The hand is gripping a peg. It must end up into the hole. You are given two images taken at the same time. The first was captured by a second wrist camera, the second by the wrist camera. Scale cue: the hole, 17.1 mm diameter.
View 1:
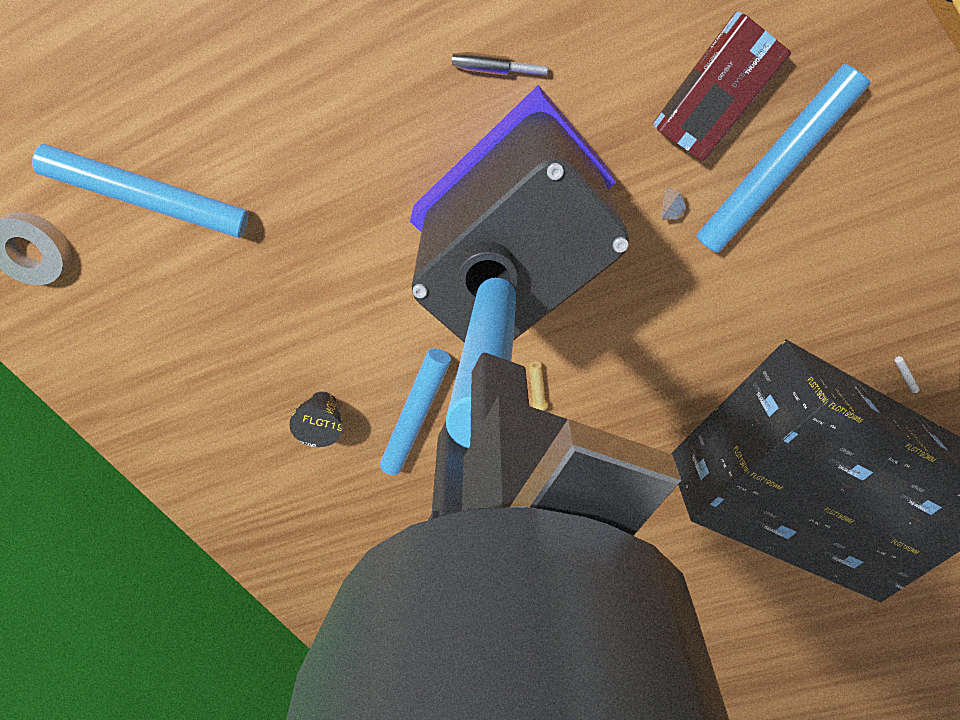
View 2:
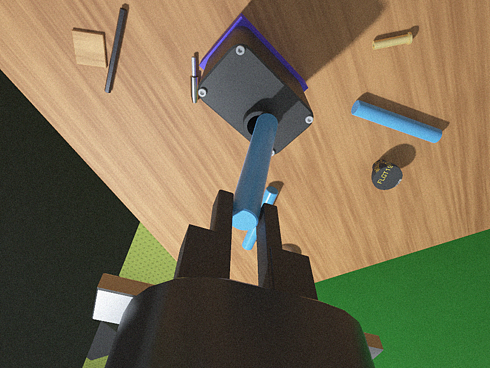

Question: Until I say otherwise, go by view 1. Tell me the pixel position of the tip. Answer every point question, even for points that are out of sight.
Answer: [496, 296]
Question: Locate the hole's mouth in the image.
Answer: [487, 280]
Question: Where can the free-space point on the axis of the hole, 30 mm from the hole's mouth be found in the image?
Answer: [488, 321]
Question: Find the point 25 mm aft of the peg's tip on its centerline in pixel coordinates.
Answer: [492, 319]
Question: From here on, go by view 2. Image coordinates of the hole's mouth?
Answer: [258, 126]
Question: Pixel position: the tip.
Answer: [267, 122]
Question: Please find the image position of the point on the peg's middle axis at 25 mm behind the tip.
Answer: [262, 141]
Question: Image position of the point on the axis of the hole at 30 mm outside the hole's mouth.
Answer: [260, 146]
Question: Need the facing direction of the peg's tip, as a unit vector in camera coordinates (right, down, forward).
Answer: [0.18, -0.63, 0.76]
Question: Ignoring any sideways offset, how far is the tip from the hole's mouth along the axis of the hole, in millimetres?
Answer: 1.5 mm
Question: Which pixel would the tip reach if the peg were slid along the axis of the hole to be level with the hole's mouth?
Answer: [267, 121]
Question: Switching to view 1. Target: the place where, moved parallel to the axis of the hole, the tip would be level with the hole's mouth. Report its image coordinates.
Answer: [496, 294]
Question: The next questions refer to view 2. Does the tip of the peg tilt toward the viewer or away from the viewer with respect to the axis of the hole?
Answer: toward
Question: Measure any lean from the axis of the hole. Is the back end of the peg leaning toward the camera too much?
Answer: No
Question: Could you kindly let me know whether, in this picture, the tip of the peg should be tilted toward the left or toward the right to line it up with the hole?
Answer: The tip should be tilted toward the left.
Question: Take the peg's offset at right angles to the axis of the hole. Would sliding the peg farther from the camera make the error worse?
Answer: No
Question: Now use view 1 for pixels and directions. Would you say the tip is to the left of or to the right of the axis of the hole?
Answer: right
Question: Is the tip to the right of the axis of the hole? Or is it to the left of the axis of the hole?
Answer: right
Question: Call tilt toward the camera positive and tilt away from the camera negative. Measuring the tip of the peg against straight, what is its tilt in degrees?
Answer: -10.5°
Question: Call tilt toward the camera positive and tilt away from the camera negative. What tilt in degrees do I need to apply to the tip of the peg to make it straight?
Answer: +10.5°
